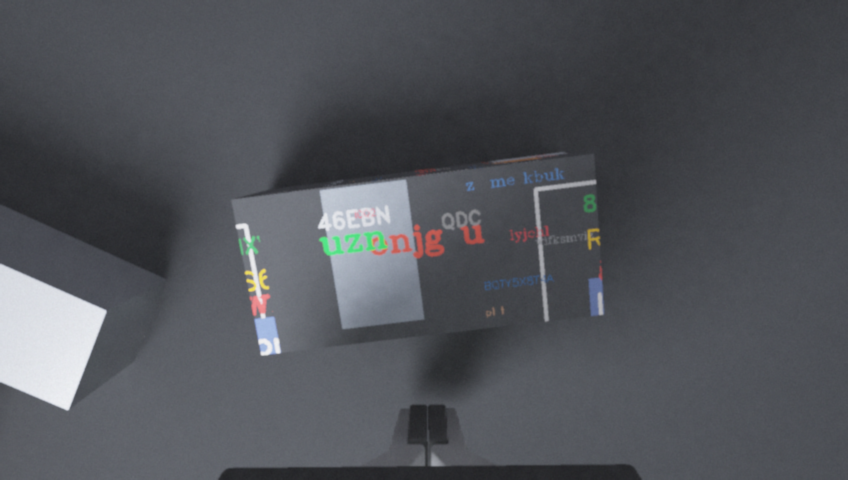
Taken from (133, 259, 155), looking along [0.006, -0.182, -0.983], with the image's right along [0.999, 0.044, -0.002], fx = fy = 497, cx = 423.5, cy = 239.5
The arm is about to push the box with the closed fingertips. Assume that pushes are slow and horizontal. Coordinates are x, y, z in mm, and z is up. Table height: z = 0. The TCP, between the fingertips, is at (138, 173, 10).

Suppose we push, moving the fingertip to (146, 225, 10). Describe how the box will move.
It slides, and turns counterclockwise by about 10° (seen from above).

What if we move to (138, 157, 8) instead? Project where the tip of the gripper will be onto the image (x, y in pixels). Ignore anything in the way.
(425, 463)
